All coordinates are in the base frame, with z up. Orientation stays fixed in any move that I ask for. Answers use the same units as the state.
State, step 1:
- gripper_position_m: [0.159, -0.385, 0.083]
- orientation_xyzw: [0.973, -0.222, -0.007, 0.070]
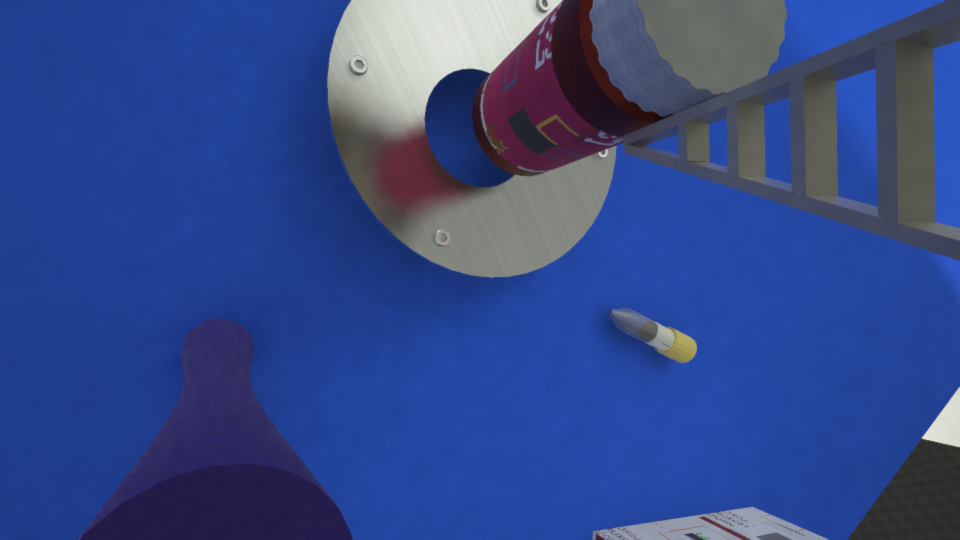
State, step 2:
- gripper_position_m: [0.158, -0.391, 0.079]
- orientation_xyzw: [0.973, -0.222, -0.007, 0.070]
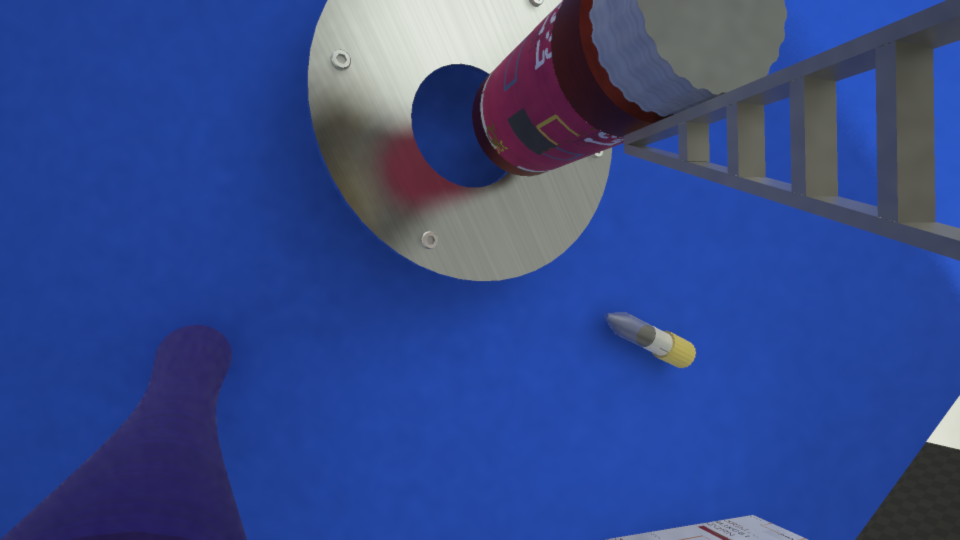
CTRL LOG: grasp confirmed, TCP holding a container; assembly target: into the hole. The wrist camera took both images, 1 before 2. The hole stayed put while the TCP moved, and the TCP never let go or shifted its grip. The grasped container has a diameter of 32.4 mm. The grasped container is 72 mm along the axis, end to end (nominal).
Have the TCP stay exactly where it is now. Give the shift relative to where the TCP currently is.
[0.000, 0.000, 0.000]
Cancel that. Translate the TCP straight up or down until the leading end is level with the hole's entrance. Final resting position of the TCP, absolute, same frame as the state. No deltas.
[0.158, -0.391, 0.070]
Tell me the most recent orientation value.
[0.973, -0.222, -0.007, 0.070]
